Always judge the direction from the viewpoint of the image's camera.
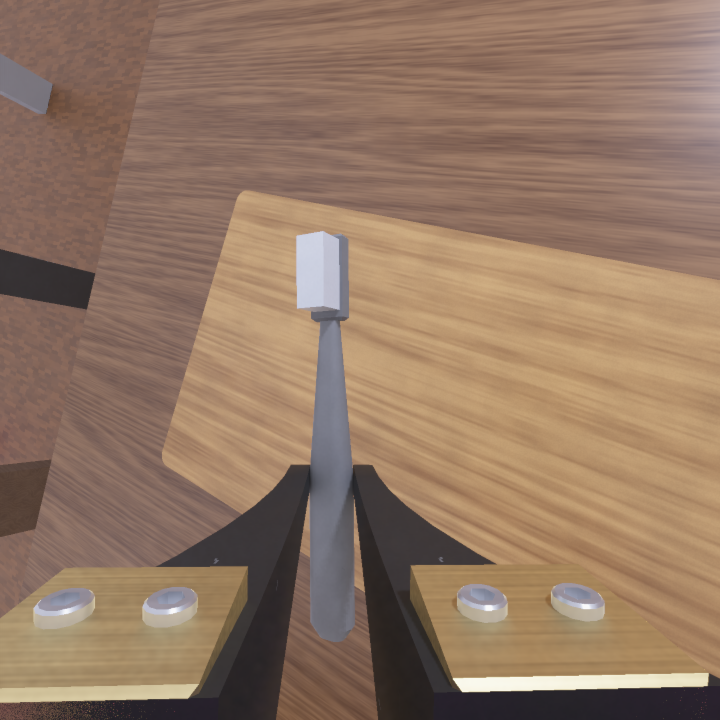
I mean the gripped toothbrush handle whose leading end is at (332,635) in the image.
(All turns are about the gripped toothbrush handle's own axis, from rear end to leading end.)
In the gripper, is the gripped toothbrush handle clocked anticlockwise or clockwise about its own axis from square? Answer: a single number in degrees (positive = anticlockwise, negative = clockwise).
-30
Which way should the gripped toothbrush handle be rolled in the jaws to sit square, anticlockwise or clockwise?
Anticlockwise
